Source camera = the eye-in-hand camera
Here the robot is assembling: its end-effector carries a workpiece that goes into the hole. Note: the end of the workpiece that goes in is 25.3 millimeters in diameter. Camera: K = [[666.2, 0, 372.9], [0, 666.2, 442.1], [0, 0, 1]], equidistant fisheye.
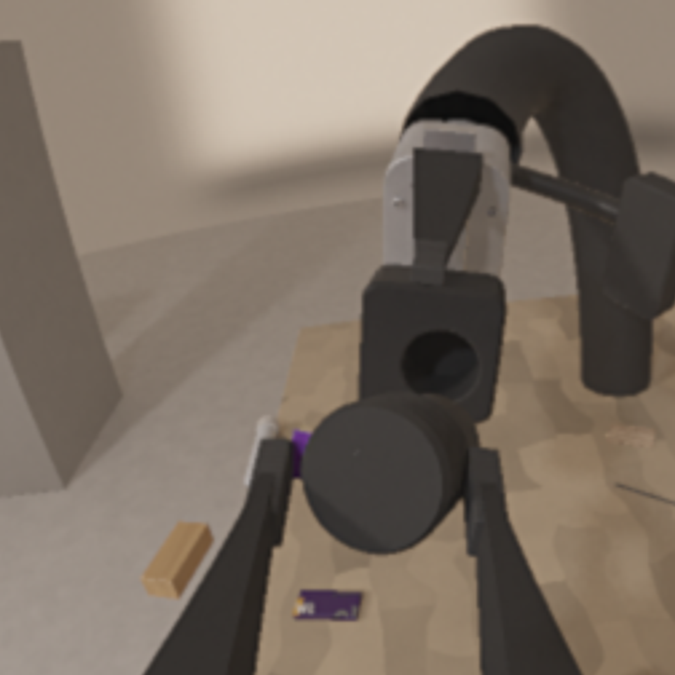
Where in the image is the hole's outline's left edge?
x=401, y=361

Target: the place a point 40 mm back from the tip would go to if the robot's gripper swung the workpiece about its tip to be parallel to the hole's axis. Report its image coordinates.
x=412, y=543

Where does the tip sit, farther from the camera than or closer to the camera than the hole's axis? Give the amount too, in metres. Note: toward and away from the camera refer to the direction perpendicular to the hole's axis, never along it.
Closer, 0.0068 m

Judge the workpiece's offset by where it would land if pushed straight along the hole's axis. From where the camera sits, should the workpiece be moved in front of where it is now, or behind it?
behind

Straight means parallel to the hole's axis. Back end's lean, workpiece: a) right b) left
b

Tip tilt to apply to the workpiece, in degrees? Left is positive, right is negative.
+12.9°

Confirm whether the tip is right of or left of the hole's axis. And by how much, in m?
Right, 0.0012 m

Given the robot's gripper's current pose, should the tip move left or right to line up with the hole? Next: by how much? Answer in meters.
Left, 0.0012 m

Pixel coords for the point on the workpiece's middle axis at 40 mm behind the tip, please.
x=377, y=476

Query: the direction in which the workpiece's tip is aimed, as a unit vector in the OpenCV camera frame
[0.33, -0.15, 0.93]

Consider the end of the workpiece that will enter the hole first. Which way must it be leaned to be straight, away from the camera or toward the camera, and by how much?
Toward the camera, 17.9°

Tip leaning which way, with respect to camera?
Away from the camera.

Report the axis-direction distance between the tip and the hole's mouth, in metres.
0.0656 m

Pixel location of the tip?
x=430, y=444
